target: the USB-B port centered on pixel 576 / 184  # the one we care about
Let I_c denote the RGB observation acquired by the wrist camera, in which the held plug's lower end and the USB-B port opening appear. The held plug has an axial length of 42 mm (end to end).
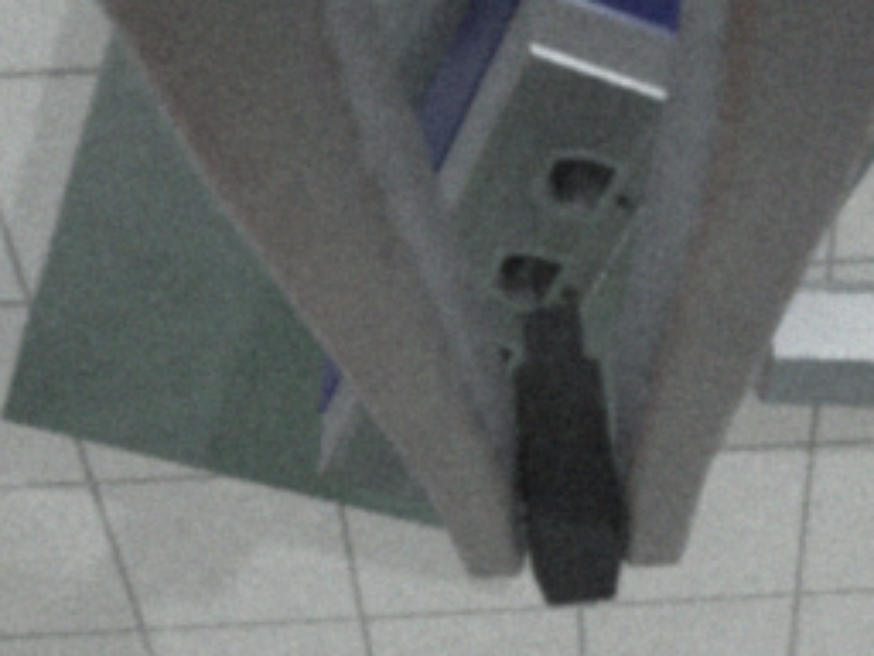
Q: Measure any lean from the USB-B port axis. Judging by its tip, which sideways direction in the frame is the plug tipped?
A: Left
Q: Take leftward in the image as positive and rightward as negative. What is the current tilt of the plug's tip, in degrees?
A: 2°
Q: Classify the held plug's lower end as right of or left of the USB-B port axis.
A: Left
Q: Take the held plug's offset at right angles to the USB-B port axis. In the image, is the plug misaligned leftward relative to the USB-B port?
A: Yes
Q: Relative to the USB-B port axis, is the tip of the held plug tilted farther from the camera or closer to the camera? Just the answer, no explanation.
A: Farther
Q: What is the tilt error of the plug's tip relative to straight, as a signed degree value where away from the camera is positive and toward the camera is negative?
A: +2°
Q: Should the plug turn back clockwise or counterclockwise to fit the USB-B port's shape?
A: clockwise
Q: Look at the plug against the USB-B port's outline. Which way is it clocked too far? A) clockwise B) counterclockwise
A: B
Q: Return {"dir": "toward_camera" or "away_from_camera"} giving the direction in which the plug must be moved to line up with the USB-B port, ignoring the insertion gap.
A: {"dir": "toward_camera"}
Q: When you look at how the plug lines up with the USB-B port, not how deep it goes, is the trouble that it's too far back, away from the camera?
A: Yes
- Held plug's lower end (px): (550, 327)
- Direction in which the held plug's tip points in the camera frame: [-0.09, -0.71, 0.70]
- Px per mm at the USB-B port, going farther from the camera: 6.1
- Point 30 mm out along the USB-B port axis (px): (587, 343)
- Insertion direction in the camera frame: [-0.05, -0.74, 0.68]
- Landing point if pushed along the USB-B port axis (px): (546, 241)
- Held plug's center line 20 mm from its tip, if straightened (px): (556, 441)
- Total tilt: 3°
